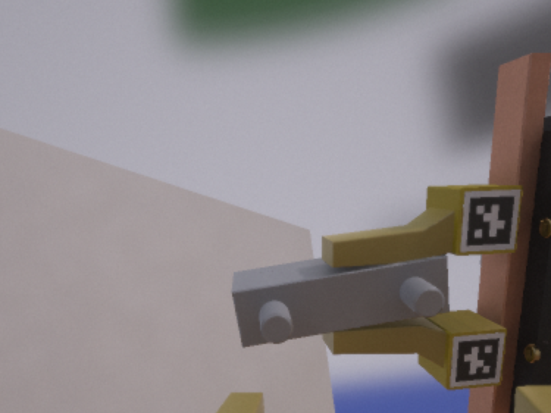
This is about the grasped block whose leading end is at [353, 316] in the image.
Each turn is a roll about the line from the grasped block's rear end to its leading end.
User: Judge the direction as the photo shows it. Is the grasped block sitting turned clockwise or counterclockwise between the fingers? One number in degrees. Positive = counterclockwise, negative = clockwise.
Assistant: 6.9
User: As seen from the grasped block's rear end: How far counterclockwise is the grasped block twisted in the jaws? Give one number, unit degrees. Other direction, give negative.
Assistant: -6.9
